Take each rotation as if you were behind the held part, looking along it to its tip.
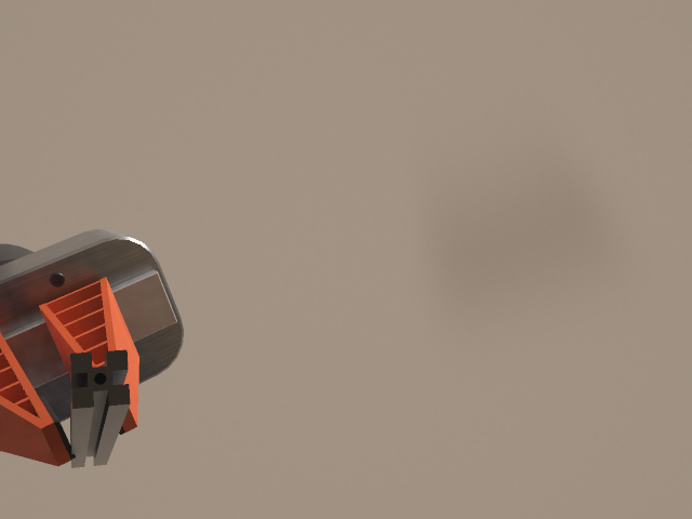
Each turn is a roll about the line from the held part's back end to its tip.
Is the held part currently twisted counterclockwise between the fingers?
yes
